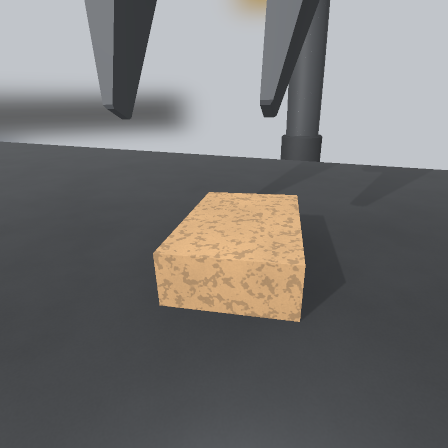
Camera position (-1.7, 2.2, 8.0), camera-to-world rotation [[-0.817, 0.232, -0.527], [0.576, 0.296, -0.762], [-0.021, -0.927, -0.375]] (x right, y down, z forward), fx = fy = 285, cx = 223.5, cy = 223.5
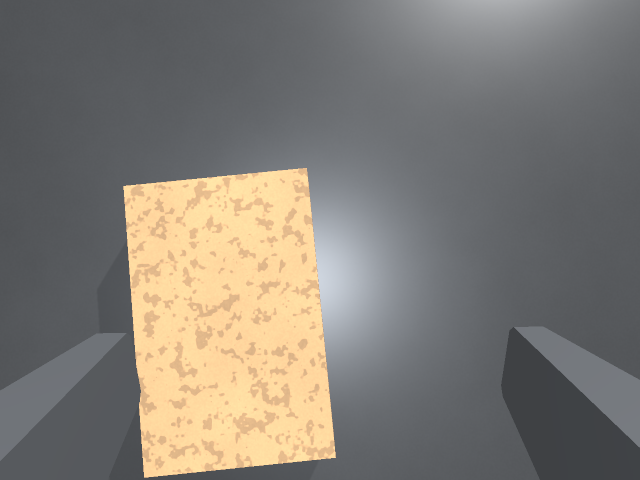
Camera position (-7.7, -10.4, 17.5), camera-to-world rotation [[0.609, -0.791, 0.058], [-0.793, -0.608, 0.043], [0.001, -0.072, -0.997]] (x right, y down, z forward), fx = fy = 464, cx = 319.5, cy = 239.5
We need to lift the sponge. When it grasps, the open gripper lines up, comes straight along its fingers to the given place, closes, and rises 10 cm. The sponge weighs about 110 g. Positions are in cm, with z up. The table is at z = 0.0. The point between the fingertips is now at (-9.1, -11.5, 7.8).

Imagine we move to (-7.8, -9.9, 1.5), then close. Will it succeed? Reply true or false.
false
